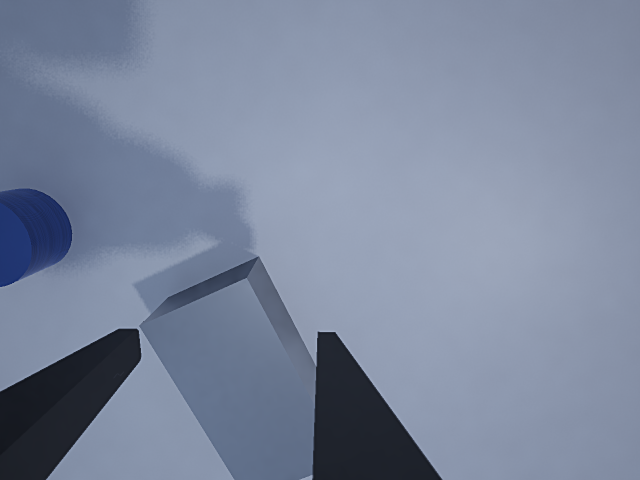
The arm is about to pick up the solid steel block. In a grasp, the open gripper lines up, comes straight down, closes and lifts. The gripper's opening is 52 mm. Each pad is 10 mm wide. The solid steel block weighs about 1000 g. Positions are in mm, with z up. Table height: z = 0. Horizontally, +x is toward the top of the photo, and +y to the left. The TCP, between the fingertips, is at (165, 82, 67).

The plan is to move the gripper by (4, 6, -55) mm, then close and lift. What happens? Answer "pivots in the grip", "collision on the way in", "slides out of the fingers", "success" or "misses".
slides out of the fingers

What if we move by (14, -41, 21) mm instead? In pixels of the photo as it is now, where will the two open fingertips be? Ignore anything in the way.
(268, 335) and (491, 339)

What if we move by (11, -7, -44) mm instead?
(204, 262) and (336, 264)

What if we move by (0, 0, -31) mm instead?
(178, 301) and (318, 303)

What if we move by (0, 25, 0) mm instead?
(54, 342) and (230, 345)

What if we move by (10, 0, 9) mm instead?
(121, 325) and (316, 329)

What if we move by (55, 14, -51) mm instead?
(148, 147) and (283, 149)

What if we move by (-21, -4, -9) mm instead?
(170, 387) and (329, 390)
